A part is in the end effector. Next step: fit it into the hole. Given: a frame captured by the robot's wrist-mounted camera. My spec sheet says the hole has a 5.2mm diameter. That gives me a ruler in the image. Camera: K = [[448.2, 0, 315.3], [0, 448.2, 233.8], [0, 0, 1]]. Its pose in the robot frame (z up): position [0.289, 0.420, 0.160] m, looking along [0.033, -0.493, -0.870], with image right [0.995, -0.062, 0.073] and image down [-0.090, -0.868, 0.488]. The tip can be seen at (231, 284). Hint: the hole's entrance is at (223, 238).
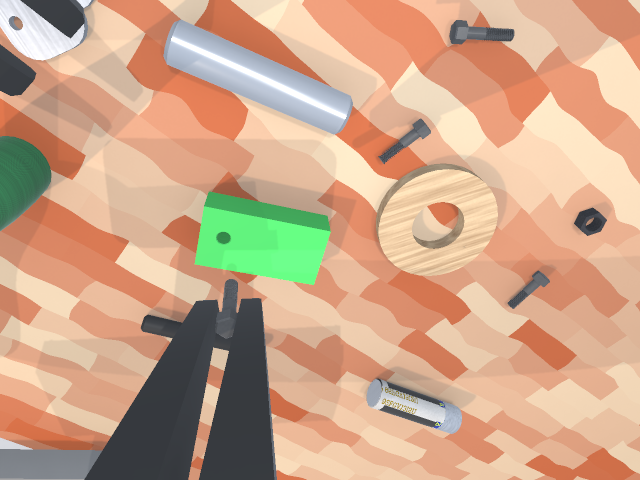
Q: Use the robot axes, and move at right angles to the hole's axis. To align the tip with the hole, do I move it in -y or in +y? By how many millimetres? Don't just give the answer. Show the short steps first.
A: Move right ≈ -5.2 mm, along [0.95, -0.31, 0.00]
Move away from the camera ≈ 6.8 mm, along [-0.31, -0.95, 0.00]
y: -5.2 × -0.31 + 6.8 × -0.95 = -4.8 mm
=> 4.8 mm -y
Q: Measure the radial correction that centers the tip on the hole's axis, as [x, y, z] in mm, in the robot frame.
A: [-7.0, -4.9, 0.0]
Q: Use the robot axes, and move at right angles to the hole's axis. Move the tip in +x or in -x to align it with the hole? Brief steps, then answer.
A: Move right ≈ -5.2 mm, along [0.95, -0.31, 0.00]
Move away from the camera ≈ 6.8 mm, along [-0.31, -0.95, 0.00]
x: -5.2 × 0.95 + 6.8 × -0.31 = -7.0 mm
=> -x
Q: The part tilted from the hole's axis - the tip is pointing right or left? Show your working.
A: Tip at (231, 284)
20 mm back along its center line: (227, 328)
If it were straight, that would be at (224, 329)
The difference has a component of 3.2 px right
At about 3.94 px/mm, that's 3.2 / 3.94 = 0.8 mm
Its back end leans asin(0.8 / 20) = 2° that way, so its tip points left
=> Left
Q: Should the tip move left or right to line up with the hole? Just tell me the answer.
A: Left
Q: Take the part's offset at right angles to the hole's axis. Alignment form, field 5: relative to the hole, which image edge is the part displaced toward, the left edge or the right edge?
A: Right edge
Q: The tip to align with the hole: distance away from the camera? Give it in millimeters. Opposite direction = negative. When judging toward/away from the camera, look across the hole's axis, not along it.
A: 6.8
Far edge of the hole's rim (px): (222, 244)
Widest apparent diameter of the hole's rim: 14 px
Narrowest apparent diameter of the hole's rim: 12 px
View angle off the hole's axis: 30°
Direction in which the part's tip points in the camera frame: [-0.12, -0.47, 0.87]
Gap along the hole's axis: 37.1 mm
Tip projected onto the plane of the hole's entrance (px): (240, 225)
